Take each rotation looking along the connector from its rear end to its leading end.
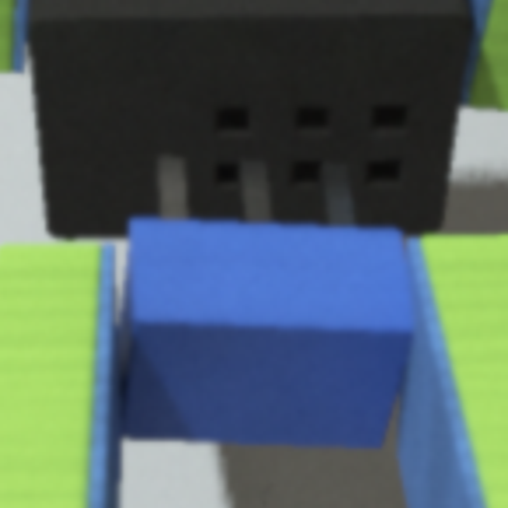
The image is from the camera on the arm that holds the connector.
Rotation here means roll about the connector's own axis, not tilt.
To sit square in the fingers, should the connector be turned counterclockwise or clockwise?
counterclockwise
